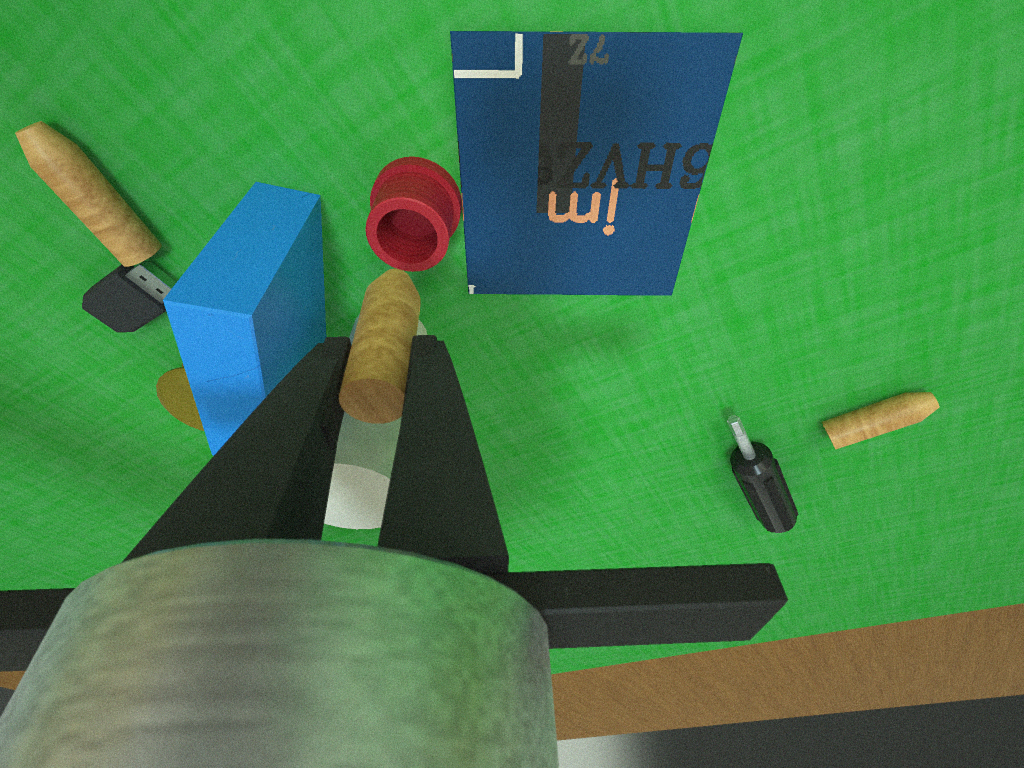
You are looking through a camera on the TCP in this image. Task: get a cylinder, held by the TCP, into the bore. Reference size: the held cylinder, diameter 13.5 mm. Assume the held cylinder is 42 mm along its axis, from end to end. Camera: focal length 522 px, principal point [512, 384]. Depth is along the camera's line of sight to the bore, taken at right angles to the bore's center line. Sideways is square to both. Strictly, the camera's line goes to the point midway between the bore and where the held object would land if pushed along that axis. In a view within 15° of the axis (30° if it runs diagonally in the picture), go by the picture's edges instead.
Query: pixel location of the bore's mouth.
[407, 237]
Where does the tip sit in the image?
[396, 280]
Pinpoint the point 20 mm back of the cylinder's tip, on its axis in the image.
[387, 331]
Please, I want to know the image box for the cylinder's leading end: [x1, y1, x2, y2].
[382, 268, 411, 292]
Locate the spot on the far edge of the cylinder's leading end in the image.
[393, 291]
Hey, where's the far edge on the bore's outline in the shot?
[400, 261]
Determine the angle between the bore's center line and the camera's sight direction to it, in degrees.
32
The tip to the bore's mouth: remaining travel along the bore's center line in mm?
23 mm
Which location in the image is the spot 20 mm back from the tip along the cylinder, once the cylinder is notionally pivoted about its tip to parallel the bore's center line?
[382, 331]
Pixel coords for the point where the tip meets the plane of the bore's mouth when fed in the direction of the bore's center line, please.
[409, 234]
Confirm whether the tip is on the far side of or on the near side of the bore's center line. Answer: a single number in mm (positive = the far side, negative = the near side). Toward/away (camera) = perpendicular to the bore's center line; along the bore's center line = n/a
-1
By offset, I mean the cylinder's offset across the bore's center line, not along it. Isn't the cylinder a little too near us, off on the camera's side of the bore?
Yes
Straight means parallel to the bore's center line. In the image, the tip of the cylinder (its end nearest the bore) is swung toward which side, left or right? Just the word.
left
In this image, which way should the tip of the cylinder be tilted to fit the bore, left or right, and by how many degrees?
Right, 3 degrees
